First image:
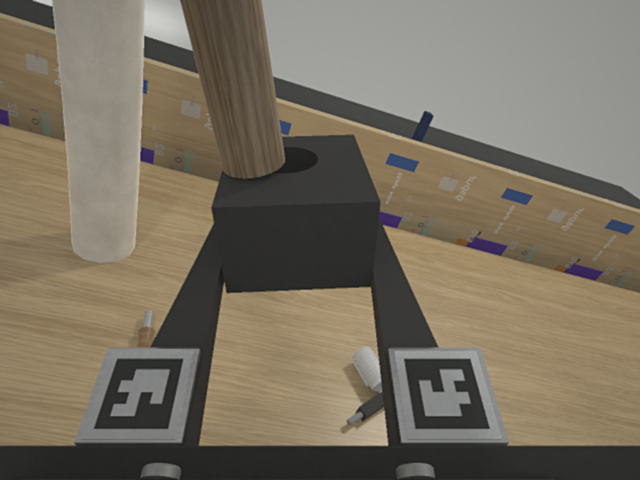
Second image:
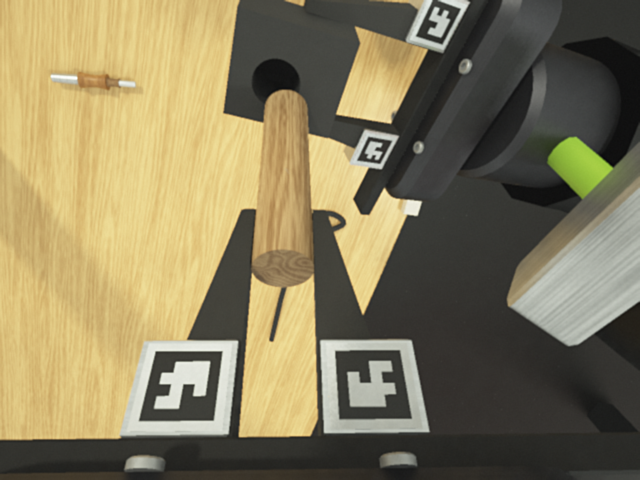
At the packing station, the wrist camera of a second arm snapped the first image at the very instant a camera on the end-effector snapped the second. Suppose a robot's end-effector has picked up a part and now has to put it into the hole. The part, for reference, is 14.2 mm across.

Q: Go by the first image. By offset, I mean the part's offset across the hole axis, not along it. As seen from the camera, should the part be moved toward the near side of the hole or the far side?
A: far
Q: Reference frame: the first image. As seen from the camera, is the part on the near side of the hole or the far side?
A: near
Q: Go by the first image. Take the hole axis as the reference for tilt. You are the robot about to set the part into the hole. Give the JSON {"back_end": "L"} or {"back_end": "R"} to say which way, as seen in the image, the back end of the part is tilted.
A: {"back_end": "L"}
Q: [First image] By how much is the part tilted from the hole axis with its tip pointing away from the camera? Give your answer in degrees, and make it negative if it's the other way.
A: 1
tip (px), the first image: x=254, y=163
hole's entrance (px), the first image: x=285, y=159
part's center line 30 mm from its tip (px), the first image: x=223, y=11
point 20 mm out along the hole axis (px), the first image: x=280, y=70
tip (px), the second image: x=286, y=109
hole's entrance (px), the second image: x=276, y=83
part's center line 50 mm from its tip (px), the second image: x=283, y=216
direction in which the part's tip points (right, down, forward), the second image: [-0.03, -0.76, 0.65]
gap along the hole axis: 1.5 mm
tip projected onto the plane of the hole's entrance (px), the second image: x=286, y=107
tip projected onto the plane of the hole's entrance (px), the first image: x=254, y=169
